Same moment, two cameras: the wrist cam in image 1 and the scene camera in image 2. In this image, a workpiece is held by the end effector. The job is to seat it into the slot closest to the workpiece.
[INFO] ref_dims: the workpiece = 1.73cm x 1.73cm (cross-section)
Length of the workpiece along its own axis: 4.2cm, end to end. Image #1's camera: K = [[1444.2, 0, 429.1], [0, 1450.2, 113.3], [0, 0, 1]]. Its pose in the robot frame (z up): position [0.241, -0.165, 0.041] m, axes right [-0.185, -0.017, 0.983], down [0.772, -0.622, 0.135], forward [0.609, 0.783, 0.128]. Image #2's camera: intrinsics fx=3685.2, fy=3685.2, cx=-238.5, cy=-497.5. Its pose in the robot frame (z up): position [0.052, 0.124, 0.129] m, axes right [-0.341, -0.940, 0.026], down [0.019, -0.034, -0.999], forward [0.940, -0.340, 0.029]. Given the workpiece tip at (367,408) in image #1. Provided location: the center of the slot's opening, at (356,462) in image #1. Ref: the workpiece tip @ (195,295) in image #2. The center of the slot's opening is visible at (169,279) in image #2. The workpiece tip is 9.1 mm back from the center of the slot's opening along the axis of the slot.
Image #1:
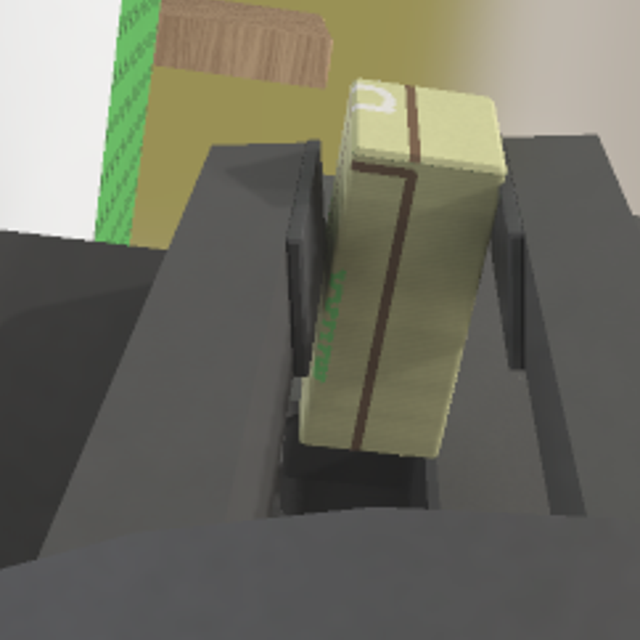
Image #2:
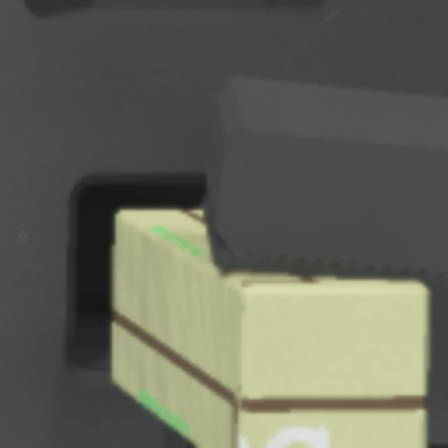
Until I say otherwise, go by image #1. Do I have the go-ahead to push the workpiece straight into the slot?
Yes. It's lined up and straight, so slide it straight in.
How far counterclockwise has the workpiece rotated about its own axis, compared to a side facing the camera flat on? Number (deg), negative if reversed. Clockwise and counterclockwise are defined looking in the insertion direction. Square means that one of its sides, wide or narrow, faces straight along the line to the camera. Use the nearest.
8
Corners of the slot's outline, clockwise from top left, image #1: (286,406), (424,421), (431,523), (280,507)
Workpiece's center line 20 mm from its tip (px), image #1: (394,280)
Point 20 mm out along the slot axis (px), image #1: (381,340)
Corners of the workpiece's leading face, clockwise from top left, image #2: (119,215), (274,214), (270,375), (115,377)
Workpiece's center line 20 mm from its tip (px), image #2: (258,335)
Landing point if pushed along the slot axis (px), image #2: (169,278)
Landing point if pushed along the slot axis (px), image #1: (356,462)
